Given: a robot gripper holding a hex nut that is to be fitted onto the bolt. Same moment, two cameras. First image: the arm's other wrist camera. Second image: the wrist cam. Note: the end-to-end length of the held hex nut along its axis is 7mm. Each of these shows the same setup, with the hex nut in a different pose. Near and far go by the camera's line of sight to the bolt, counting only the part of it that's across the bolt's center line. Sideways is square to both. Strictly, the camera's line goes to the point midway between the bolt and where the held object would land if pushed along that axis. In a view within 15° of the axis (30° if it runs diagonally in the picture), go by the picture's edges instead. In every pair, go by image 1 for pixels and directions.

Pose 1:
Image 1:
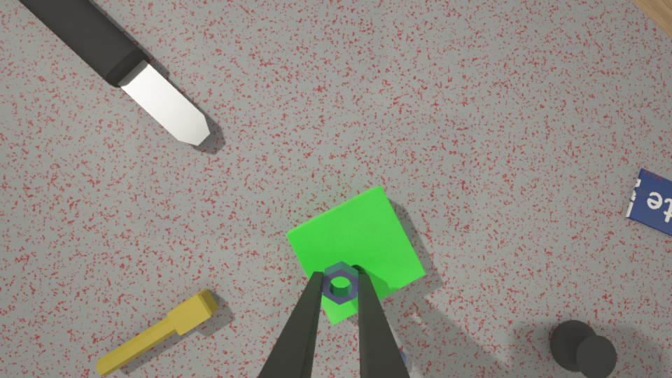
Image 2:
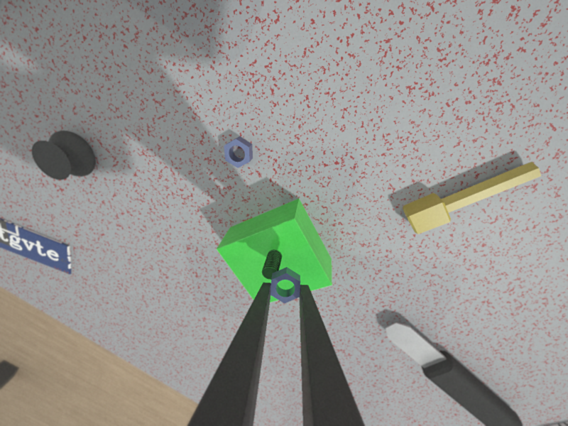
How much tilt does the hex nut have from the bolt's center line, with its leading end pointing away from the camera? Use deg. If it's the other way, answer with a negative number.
-11

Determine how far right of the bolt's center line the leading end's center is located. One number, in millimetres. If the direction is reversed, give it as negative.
-6.3

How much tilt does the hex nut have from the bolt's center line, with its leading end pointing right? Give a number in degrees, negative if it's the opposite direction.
+13
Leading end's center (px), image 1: [340, 278]
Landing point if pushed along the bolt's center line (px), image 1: [340, 276]
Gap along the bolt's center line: 2.1 mm

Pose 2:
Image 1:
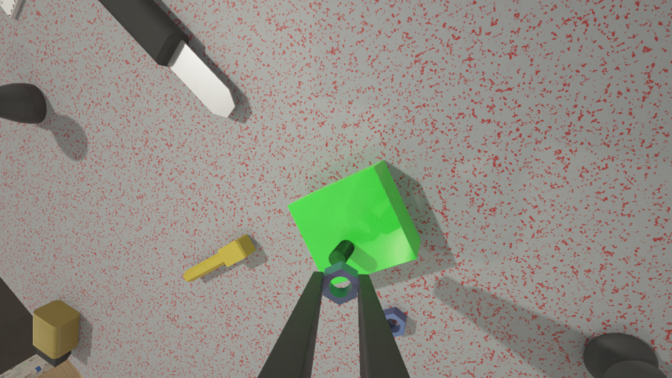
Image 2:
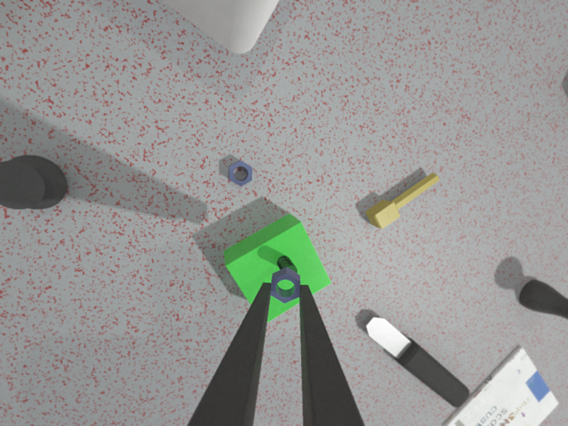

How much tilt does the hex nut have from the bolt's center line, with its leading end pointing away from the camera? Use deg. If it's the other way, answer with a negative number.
+9

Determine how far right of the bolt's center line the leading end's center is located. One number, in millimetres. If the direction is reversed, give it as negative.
+5.6

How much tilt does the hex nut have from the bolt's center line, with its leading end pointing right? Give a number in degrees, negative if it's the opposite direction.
-14
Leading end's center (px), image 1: [340, 278]
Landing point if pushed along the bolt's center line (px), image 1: [349, 265]
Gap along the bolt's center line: 11.5 mm

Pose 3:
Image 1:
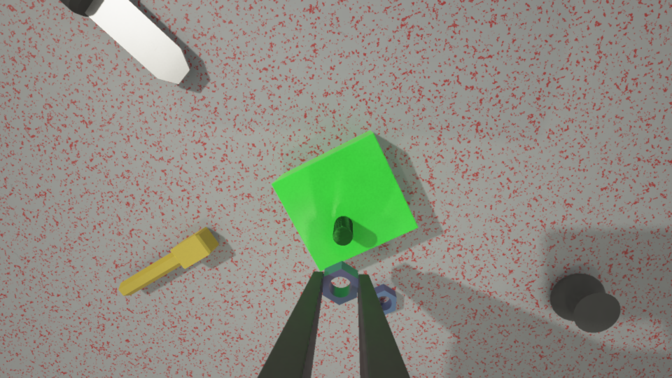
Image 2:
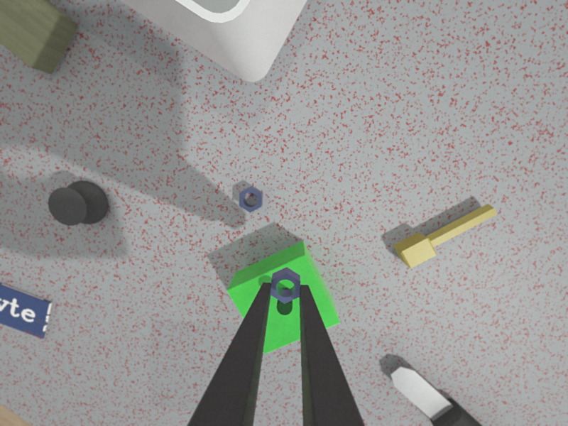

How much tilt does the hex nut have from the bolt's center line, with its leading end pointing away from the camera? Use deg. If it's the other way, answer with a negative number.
0

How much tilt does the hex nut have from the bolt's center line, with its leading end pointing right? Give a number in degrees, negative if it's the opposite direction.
0
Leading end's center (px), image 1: [340, 277]
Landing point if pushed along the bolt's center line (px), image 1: [341, 274]
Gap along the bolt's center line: 2.9 mm

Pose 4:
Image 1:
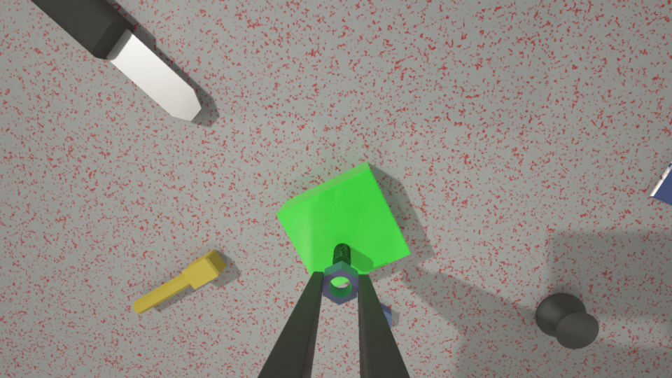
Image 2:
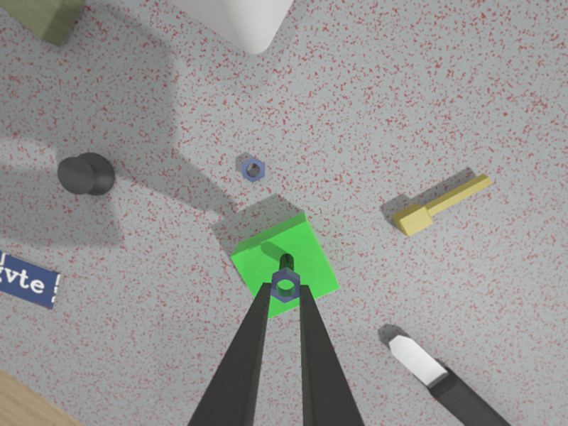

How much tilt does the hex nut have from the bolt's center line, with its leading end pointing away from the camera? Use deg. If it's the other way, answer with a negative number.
0

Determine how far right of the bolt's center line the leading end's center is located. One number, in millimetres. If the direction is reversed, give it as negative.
0.0

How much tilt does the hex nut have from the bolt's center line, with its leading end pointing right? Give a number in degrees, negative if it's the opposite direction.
0
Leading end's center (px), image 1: [340, 278]
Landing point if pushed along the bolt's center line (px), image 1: [341, 264]
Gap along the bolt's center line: 11.6 mm

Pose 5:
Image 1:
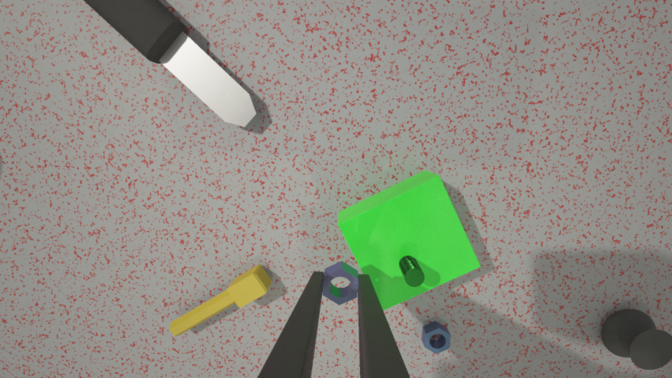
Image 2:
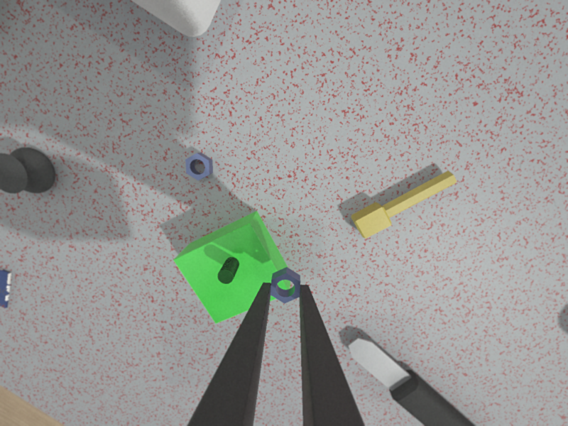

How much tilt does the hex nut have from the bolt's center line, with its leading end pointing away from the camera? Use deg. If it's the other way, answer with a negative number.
-3

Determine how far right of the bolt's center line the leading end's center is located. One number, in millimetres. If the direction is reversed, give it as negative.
-27.9

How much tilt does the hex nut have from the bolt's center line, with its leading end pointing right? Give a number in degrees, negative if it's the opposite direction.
+2
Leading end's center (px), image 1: [340, 278]
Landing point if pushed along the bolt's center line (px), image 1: [340, 276]
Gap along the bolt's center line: 1.5 mm

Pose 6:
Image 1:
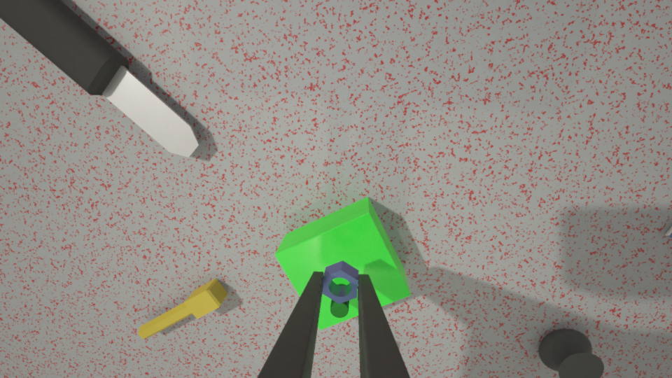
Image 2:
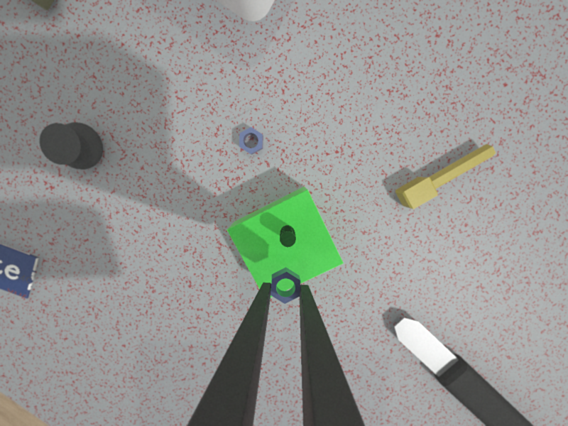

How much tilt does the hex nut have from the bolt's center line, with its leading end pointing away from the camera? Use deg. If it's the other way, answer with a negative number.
-4

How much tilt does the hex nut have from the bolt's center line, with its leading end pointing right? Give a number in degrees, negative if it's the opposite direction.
+2
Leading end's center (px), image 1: [341, 276]
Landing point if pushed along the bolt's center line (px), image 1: [342, 269]
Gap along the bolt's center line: 5.1 mm
